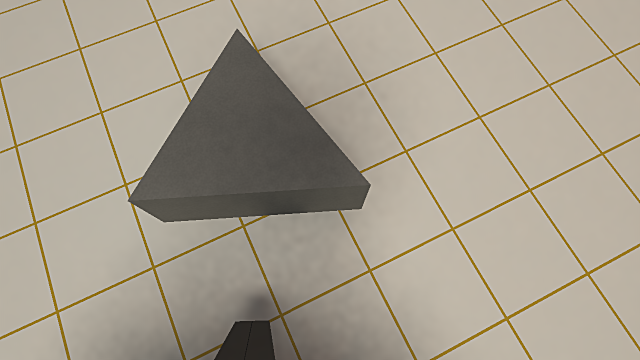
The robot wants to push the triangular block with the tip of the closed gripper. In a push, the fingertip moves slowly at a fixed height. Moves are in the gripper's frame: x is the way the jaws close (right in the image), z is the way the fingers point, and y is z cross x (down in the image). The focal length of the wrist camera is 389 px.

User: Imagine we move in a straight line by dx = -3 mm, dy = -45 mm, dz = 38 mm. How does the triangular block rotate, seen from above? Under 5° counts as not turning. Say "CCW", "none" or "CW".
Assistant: none

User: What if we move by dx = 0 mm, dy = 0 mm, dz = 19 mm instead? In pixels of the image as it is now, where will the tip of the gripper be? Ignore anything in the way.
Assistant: (262, 294)

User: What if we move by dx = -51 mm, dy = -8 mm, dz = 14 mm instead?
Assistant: (102, 288)

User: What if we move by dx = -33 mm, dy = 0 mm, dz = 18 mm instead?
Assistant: (166, 298)
